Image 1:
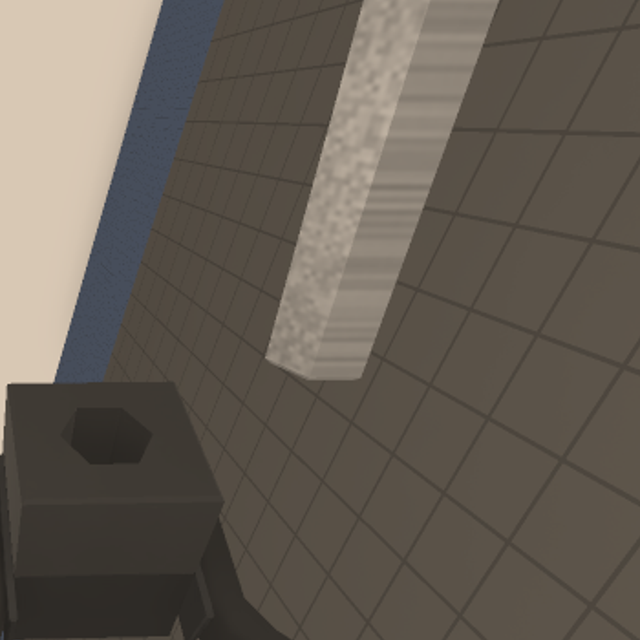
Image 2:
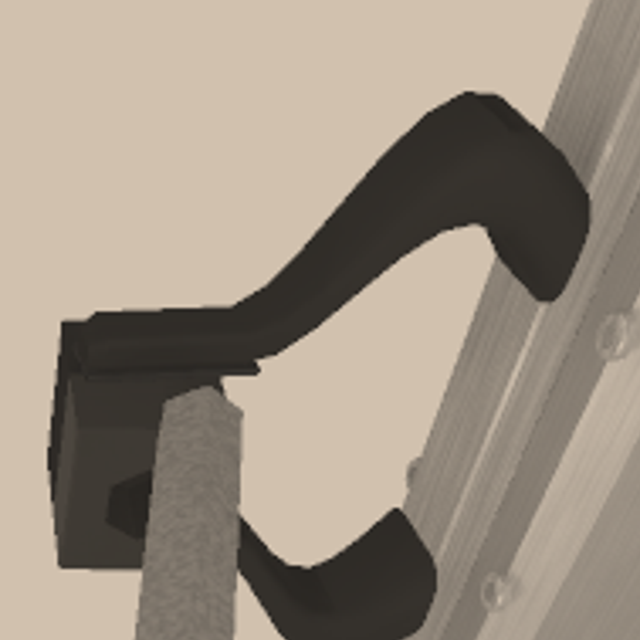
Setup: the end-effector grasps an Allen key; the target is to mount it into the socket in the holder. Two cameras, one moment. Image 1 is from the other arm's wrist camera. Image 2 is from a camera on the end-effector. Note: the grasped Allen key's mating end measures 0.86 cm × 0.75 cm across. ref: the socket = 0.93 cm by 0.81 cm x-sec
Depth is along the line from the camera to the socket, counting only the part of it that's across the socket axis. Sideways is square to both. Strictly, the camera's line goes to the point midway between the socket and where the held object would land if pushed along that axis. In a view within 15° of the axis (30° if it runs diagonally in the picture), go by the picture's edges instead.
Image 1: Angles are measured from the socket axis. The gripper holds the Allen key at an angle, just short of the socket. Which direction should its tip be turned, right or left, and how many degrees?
Left, 5 degrees

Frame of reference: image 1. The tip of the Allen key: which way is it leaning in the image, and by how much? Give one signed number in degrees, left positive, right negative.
-5°

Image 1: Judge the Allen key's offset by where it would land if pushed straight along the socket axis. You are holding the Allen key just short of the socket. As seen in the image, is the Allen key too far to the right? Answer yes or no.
Yes

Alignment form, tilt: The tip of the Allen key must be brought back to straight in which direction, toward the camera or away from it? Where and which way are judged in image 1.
The tip must be brought back 9° away from the camera.

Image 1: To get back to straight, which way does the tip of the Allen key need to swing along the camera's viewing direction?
Away from the camera
